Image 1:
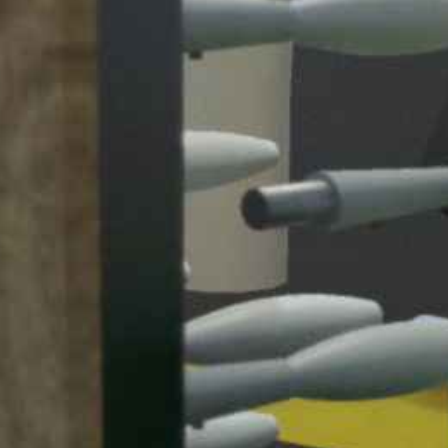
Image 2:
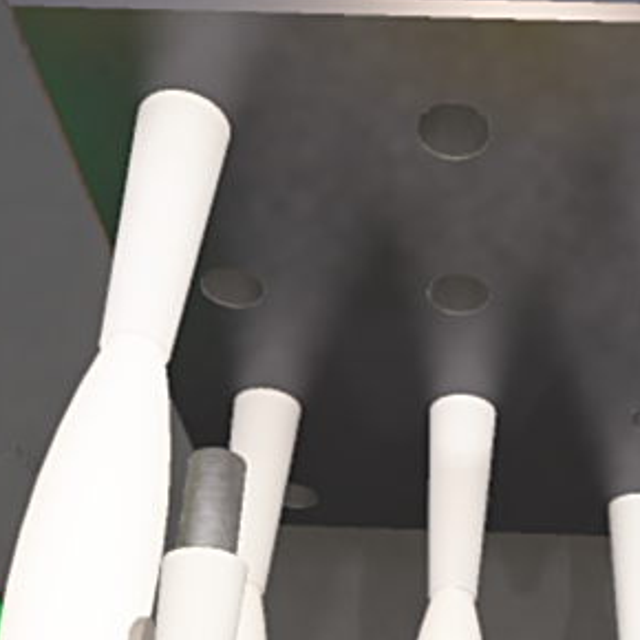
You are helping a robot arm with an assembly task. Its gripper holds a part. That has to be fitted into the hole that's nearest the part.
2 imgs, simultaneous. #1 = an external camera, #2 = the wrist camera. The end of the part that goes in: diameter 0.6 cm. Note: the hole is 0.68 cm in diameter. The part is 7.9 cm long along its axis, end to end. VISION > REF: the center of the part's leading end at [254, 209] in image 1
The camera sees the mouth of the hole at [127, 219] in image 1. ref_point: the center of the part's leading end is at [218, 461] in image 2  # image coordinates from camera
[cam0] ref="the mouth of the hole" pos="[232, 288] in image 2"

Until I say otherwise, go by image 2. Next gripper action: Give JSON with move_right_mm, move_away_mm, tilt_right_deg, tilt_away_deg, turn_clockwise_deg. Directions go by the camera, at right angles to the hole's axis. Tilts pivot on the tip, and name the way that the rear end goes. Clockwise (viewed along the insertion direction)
{"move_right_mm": -1.6, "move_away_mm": -0.3, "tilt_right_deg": -2, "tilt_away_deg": 1, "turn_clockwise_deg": 0}

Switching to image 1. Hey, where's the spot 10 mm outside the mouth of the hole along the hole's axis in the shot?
[189, 212]

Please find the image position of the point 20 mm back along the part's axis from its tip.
[360, 197]

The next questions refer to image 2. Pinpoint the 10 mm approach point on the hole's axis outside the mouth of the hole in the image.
[219, 361]

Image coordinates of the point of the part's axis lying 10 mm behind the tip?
[207, 548]

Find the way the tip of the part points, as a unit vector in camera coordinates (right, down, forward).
[0.00, -0.88, 0.48]

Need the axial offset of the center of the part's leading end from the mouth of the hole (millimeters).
22.1

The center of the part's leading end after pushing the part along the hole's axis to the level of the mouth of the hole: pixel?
[246, 292]

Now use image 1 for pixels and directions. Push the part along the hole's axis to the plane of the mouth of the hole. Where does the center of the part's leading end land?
[120, 223]
